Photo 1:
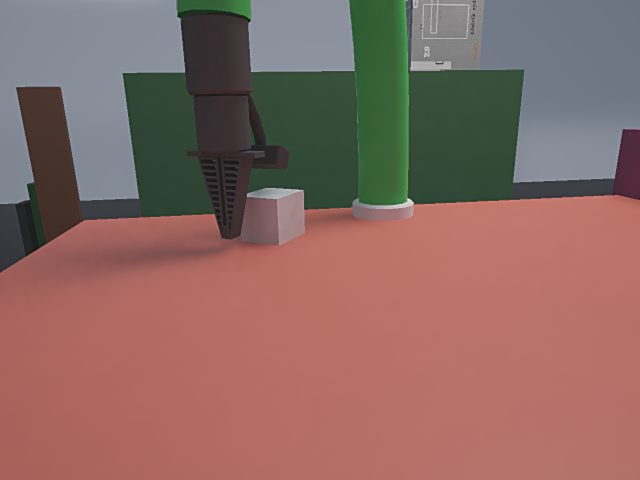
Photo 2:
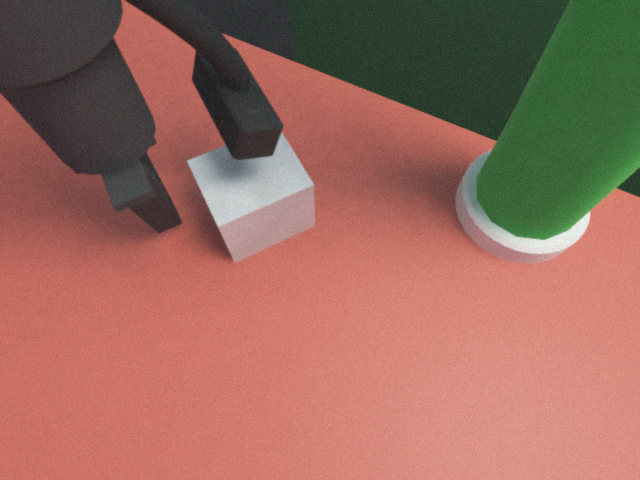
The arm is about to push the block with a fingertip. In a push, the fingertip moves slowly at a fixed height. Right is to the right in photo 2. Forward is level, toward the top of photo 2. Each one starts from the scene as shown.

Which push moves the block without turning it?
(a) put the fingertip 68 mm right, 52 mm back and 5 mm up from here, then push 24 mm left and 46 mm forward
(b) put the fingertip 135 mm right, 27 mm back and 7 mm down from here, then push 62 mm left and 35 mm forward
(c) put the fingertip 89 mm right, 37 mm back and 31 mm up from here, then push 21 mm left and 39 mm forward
(c)

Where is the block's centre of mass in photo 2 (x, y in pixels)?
[255, 195]

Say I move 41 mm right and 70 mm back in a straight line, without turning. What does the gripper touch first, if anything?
Nothing
